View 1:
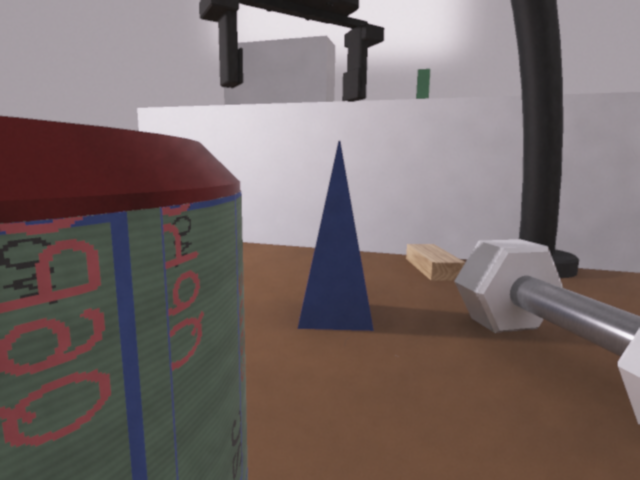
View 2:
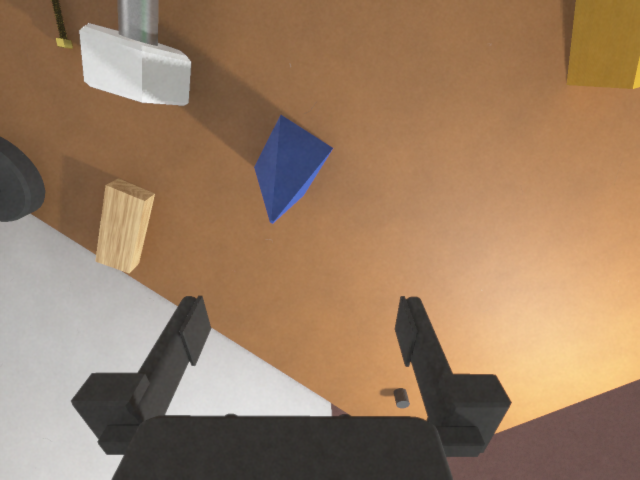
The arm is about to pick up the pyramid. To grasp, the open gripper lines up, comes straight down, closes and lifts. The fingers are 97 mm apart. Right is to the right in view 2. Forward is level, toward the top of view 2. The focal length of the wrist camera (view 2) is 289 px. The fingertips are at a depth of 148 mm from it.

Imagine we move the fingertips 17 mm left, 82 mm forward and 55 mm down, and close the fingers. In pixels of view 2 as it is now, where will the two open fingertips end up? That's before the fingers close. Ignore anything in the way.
(180, 123) and (362, 123)

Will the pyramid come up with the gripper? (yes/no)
no
